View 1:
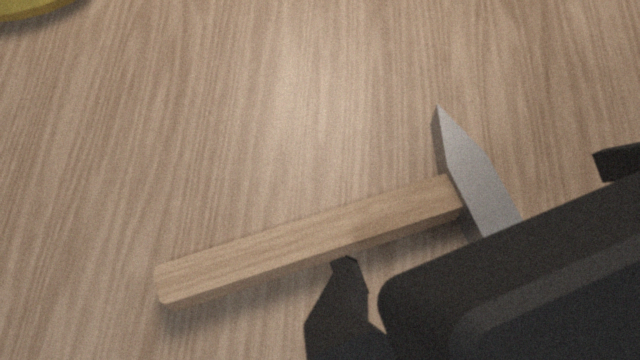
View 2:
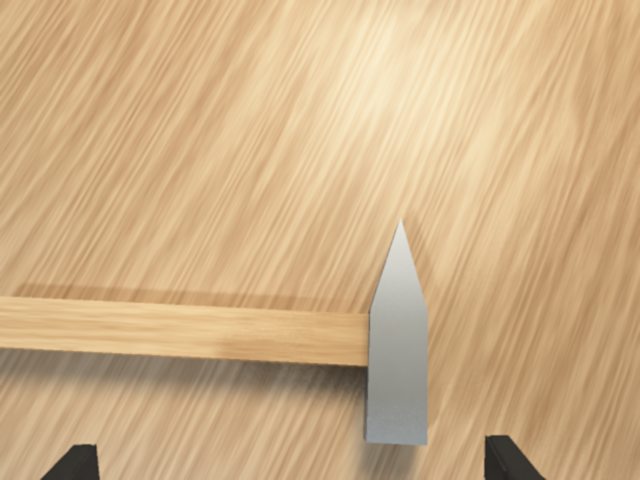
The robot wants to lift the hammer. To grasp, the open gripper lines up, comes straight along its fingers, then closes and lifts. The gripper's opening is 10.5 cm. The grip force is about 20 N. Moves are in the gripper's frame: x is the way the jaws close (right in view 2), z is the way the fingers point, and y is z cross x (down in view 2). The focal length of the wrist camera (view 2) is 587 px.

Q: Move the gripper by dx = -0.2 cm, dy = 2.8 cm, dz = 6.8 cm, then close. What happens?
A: A finger catches its edge, and pushes it aside.

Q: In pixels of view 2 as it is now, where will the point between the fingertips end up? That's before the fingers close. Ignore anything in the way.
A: (297, 429)
